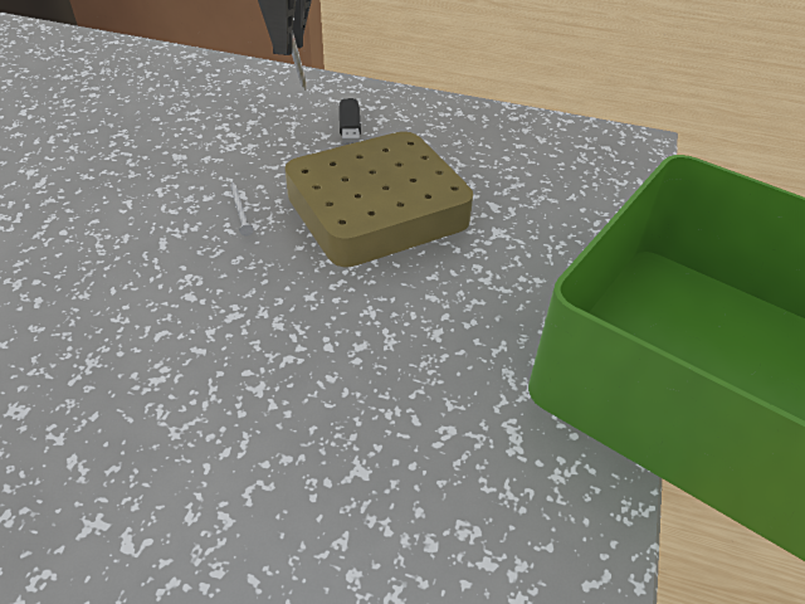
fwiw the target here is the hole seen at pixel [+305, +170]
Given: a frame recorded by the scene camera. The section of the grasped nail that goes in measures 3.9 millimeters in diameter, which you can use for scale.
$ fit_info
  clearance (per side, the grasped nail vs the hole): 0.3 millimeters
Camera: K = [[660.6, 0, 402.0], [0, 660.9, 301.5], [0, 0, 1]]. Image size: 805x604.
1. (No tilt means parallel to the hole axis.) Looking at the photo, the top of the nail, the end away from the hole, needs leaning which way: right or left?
right

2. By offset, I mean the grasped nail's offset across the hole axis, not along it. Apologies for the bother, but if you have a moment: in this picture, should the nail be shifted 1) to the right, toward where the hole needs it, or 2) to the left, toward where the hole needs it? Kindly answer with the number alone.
2

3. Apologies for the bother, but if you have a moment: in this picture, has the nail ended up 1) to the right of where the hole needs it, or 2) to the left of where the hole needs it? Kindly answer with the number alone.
1

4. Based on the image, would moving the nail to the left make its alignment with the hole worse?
No

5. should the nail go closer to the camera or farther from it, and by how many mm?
closer to the camera, 14.1 mm

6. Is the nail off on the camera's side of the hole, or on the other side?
the other side

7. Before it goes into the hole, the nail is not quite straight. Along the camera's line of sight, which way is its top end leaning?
Toward the camera
